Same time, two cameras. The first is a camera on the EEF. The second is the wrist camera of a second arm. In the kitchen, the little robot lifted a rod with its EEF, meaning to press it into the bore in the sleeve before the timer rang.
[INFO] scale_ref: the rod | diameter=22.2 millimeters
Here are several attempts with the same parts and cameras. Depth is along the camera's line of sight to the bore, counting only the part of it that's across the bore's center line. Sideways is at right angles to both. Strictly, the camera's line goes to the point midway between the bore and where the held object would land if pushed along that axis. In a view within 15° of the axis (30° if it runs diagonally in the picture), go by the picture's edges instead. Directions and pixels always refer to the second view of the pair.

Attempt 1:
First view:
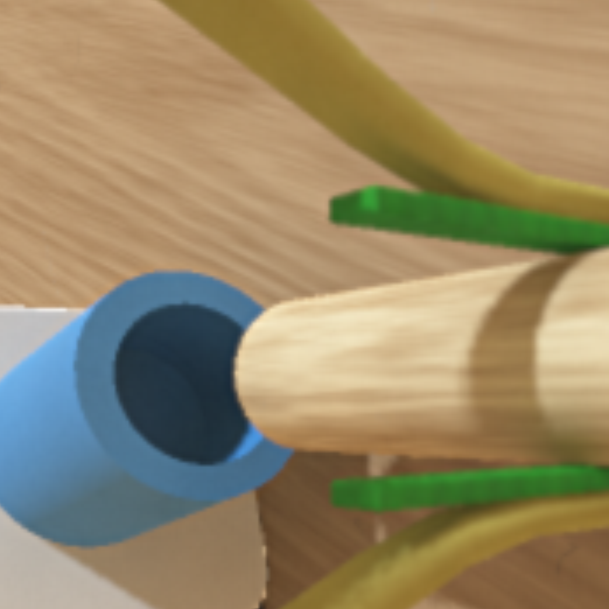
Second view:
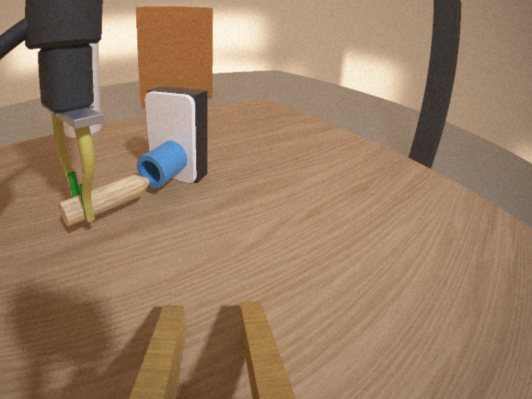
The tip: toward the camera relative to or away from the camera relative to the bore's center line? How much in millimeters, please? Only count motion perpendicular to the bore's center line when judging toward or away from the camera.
Away, 6 mm

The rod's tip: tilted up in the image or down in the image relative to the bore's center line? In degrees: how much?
Down, 12 deg

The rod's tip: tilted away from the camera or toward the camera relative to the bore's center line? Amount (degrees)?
Toward, 9 deg

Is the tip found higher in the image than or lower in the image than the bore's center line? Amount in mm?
Lower, 6 mm
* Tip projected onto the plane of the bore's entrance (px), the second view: [150, 179]
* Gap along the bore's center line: 5 mm

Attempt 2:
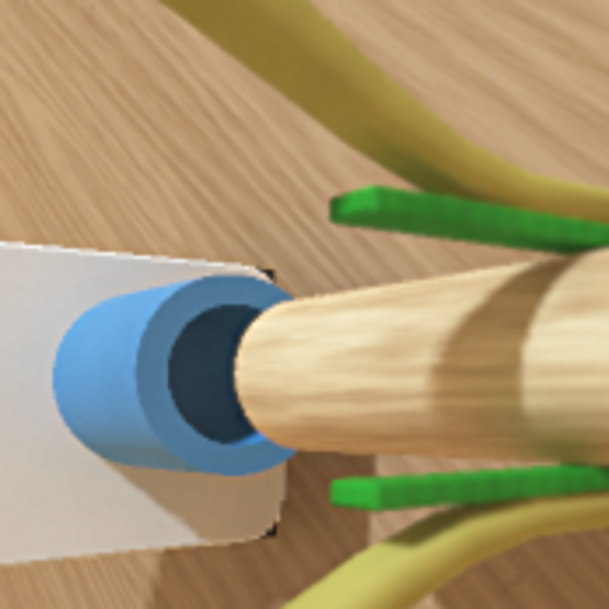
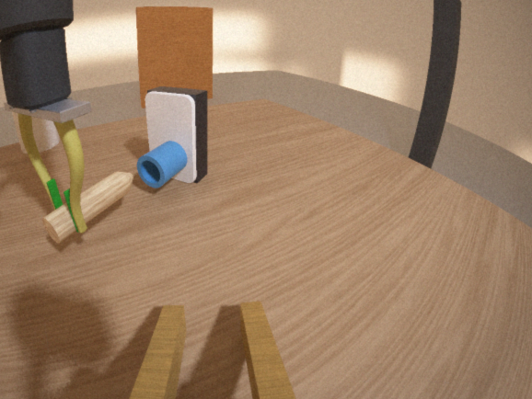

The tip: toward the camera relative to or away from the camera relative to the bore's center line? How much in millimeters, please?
Toward, 4 mm

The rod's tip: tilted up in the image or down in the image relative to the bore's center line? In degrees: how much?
0 deg

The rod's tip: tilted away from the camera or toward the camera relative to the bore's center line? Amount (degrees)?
0 deg

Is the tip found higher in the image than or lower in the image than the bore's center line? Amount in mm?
Higher, 7 mm
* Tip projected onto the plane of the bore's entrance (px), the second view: [148, 164]
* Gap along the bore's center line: 26 mm

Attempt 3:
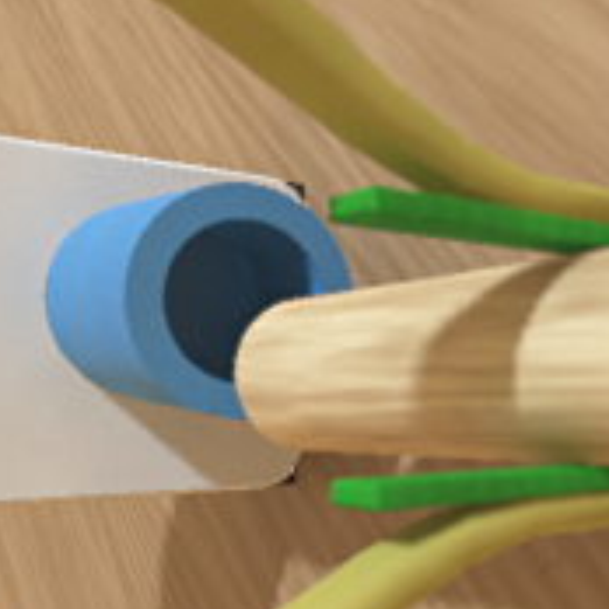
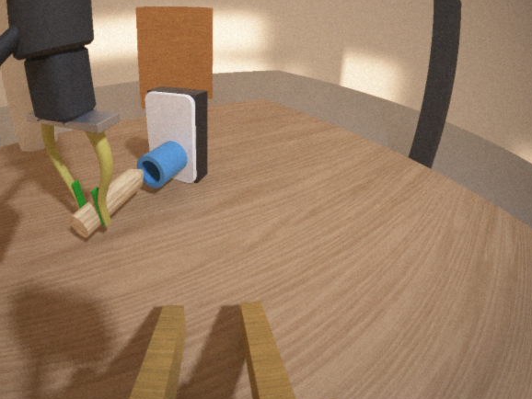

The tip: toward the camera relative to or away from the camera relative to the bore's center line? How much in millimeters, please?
Away, 11 mm

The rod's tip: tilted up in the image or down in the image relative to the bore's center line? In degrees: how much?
Up, 5 deg

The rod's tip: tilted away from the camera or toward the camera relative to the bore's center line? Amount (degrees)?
Away, 2 deg

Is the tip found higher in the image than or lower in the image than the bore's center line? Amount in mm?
Higher, 5 mm
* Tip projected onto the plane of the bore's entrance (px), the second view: [141, 171]
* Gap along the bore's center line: 1 mm
